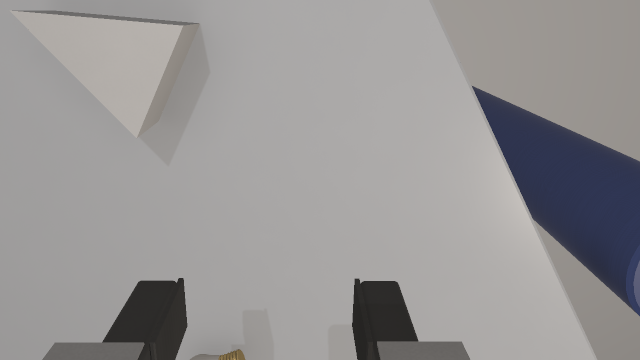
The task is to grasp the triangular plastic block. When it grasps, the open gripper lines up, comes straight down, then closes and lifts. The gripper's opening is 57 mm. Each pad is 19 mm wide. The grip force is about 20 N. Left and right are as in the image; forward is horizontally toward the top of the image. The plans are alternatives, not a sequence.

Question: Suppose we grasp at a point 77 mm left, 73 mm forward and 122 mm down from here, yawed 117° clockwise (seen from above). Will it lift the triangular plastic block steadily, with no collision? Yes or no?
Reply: Yes

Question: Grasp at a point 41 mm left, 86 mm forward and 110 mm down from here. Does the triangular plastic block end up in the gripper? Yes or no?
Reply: No

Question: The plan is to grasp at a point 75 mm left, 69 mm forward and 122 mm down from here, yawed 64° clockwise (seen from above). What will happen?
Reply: A finger hits the triangular plastic block on the way in.

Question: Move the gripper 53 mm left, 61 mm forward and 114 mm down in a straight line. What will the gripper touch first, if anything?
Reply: The triangular plastic block

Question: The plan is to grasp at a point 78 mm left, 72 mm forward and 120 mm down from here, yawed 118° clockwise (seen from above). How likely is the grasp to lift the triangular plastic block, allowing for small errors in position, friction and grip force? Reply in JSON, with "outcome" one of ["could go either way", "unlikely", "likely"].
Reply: {"outcome": "likely"}
